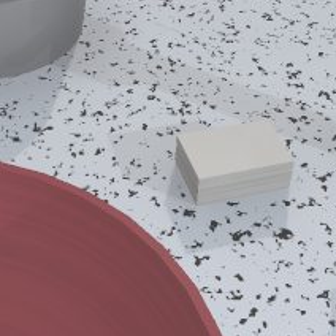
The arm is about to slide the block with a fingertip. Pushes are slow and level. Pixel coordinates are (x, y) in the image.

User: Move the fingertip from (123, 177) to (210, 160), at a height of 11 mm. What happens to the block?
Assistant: It slides along with almost no turn.

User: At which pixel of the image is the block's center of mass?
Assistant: (233, 161)

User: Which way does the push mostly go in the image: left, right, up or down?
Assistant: right
